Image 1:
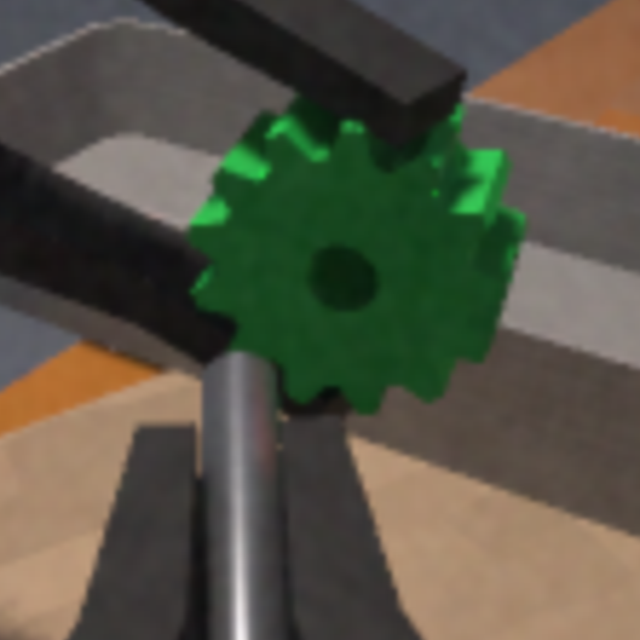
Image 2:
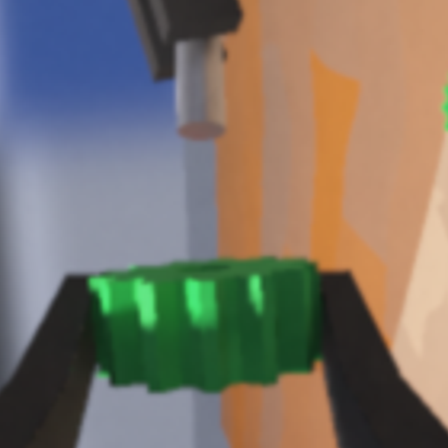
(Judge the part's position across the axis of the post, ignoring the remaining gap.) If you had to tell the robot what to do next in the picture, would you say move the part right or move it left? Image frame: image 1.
I'd say move it left.
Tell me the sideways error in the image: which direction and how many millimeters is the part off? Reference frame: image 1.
Right, 9.1 mm
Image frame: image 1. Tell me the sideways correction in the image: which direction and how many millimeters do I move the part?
Left, 9.1 mm
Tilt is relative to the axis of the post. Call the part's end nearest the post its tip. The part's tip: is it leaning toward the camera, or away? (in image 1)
toward
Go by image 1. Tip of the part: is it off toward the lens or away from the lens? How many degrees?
Toward the lens, 7°
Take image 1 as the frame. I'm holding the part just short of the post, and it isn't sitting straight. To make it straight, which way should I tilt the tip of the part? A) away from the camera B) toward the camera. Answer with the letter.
A
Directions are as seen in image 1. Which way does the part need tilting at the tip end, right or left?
Right
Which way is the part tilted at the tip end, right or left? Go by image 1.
Left
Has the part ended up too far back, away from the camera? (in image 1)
Yes
